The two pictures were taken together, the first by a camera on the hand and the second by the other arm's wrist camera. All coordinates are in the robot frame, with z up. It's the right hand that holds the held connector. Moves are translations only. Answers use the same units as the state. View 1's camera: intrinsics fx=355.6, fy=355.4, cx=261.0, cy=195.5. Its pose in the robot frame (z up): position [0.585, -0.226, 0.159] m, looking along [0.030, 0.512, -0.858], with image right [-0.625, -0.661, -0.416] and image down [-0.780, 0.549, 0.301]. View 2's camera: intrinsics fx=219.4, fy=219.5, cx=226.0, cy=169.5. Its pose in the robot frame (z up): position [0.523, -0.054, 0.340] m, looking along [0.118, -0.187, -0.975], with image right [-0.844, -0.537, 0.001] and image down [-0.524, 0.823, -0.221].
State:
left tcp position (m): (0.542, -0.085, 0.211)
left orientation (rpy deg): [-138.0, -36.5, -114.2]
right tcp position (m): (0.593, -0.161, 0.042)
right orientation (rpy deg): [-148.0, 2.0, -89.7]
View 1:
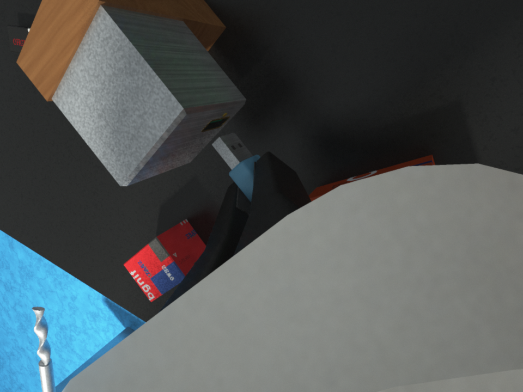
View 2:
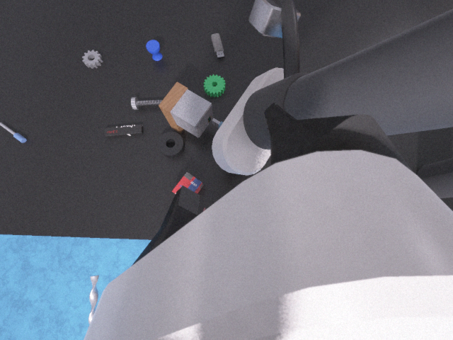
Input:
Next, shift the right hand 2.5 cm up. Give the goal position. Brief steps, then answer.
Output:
Now at (0.593, -0.161, 0.042)
Move by (0.000, 0.000, 0.025)
x: 0.593 + 0.000 = 0.593
y: -0.161 + 0.000 = -0.161
z: 0.042 + 0.025 = 0.067
=> (0.593, -0.161, 0.067)

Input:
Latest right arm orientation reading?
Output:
[-148.0, 2.0, -89.7]
